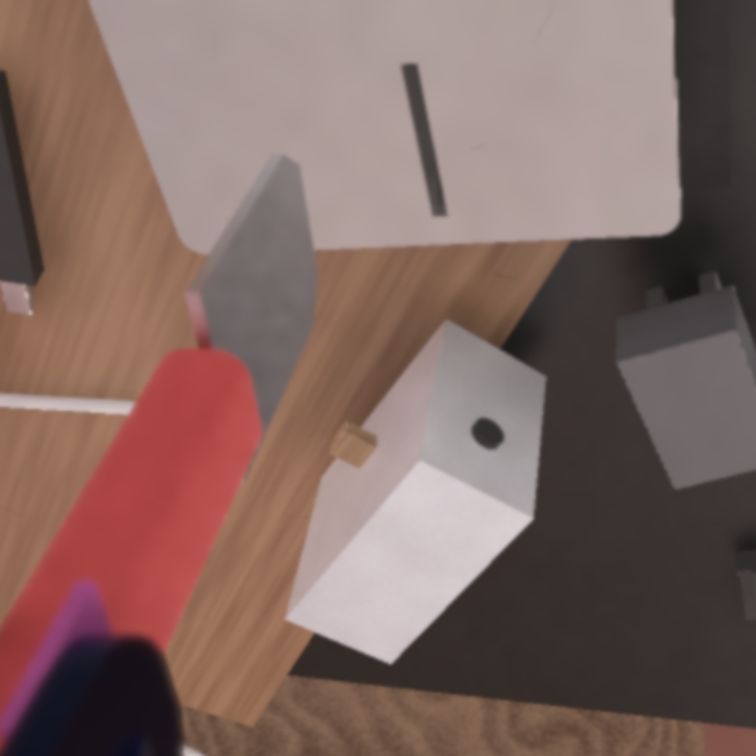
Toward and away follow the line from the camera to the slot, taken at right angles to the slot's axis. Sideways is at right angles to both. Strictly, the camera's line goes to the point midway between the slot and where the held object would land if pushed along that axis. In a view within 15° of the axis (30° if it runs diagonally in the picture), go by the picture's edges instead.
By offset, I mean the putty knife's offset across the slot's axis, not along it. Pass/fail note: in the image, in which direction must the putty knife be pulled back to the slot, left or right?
Right
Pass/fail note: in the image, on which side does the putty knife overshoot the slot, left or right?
Left
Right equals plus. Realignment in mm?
13.9 mm
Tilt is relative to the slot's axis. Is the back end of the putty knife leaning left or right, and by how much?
Left, 3.5°
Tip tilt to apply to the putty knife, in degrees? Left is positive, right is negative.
+3.5°
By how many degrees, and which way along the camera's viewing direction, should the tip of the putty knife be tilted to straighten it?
6.5° toward the camera
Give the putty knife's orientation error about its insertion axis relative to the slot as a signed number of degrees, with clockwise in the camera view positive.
4.2°
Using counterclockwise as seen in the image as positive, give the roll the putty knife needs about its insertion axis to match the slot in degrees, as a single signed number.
4.2
